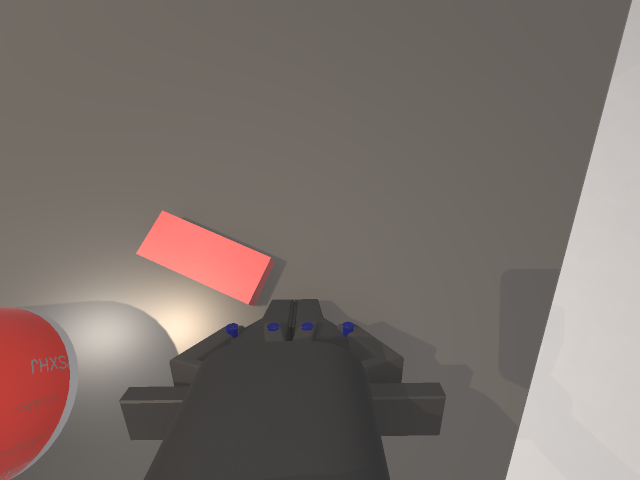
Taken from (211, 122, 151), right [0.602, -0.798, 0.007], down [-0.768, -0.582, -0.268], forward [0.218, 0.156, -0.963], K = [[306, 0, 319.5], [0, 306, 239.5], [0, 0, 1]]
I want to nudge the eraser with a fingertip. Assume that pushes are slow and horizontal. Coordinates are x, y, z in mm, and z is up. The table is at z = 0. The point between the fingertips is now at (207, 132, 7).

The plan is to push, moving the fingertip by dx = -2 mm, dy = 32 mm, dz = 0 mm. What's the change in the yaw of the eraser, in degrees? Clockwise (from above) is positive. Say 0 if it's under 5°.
0
